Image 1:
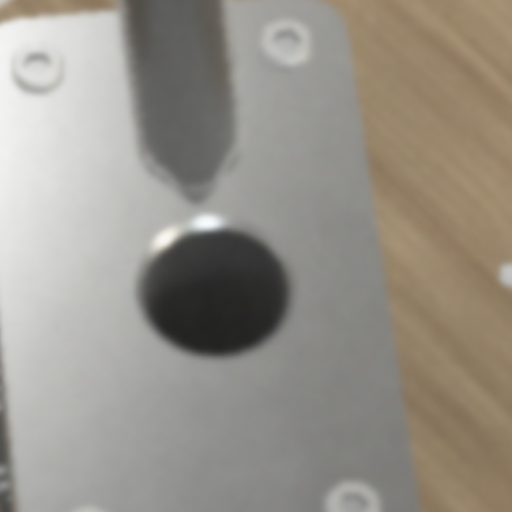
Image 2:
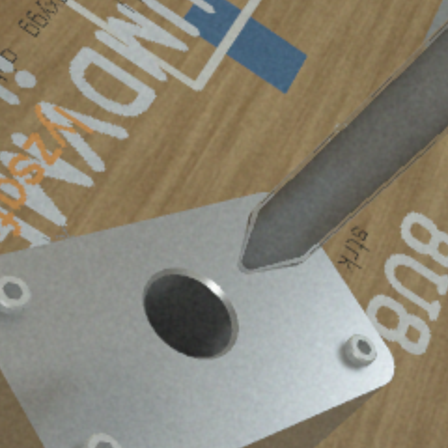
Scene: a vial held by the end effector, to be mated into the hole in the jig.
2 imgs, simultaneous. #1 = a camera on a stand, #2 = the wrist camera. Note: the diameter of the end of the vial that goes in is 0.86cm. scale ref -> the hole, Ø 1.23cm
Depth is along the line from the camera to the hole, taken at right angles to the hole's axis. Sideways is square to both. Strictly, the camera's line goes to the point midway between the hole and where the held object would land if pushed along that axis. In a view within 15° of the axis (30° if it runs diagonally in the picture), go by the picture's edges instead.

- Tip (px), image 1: (197, 192)
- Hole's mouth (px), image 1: (216, 287)
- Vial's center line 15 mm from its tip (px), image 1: (184, 88)
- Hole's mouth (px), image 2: (191, 312)
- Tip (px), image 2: (245, 266)
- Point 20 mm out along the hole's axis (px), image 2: (274, 222)
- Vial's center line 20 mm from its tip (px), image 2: (339, 178)
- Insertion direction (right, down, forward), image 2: [-0.58, 0.58, 0.57]
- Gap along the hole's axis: 13 mm
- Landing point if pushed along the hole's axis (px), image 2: (190, 325)
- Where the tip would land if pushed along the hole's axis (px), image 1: (195, 276)

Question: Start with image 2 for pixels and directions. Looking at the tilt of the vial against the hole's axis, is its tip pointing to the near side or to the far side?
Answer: Far side

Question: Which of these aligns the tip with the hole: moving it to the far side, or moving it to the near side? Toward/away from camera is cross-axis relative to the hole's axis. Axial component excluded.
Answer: Far side

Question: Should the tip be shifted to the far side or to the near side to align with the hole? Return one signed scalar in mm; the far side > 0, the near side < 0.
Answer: 2

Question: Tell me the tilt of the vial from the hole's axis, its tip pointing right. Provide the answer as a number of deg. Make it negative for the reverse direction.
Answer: -3

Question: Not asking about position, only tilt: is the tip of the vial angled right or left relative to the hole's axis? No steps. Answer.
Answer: Left
